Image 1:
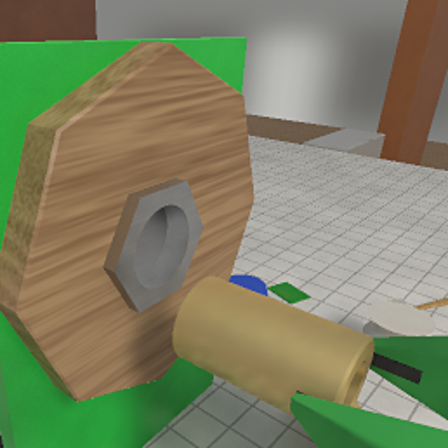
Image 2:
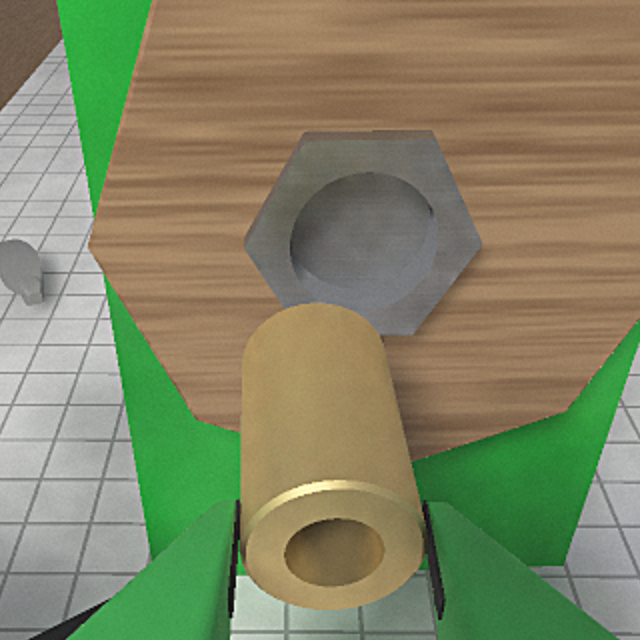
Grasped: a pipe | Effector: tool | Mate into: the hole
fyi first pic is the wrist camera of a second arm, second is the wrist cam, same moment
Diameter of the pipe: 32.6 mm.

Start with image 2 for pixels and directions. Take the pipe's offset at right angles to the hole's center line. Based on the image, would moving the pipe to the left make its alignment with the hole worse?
Yes
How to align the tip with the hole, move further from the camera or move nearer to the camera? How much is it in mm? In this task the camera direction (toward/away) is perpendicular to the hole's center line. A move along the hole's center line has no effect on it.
12 mm nearer
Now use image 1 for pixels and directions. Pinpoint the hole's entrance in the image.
(163, 247)
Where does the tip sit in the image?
(199, 317)
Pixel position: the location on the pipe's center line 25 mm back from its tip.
(259, 344)
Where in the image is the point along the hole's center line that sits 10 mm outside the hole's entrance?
(182, 254)
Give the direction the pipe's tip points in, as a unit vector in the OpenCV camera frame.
[-0.75, -0.32, 0.57]
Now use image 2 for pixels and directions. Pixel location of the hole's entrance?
(363, 246)
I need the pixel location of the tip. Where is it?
(314, 367)
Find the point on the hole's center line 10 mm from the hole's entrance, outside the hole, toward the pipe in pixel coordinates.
(368, 265)
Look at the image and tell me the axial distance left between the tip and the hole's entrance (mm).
29
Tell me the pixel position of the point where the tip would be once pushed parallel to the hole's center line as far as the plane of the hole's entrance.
(307, 302)
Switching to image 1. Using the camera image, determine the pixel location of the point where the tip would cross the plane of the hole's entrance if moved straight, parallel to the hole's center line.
(141, 291)
